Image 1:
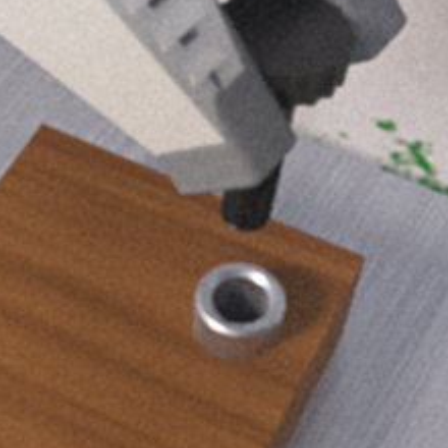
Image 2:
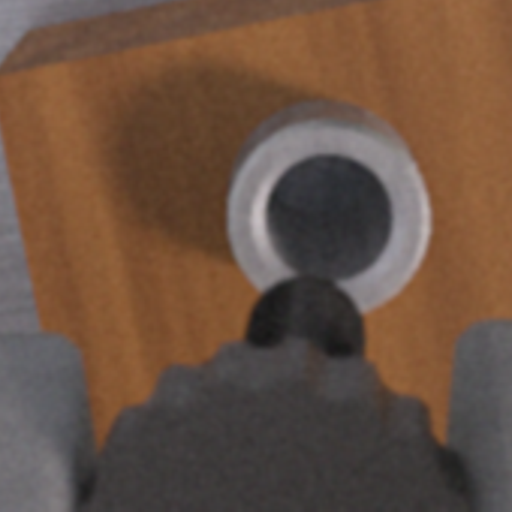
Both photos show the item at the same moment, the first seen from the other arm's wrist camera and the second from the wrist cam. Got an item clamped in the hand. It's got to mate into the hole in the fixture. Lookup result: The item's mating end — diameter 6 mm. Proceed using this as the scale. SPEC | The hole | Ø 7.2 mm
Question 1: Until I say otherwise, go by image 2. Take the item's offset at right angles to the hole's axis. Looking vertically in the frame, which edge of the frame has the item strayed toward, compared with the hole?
The bottom edge

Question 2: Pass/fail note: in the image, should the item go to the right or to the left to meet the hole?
To the right

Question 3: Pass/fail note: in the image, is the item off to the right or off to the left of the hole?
Off to the left

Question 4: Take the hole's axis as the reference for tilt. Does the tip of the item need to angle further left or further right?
Further left
